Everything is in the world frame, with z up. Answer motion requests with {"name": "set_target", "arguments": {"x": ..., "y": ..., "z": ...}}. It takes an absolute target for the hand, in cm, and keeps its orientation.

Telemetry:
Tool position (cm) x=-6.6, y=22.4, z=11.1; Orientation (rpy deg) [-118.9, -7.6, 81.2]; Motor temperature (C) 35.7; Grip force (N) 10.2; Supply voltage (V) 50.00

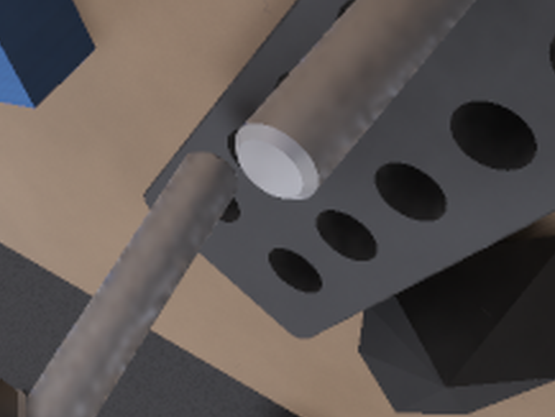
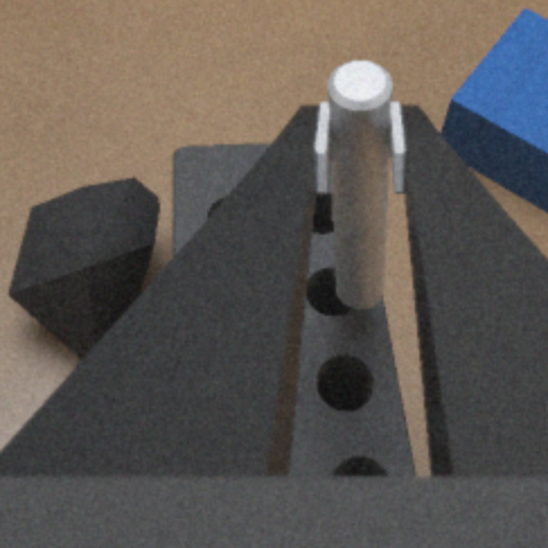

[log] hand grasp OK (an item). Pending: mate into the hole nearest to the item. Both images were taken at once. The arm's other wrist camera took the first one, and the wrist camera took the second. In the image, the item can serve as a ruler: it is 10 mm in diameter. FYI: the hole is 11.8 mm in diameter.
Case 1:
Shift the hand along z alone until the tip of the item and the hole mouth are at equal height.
{"name": "set_target", "arguments": {"x": -6.6, "y": 22.4, "z": 10.1}}
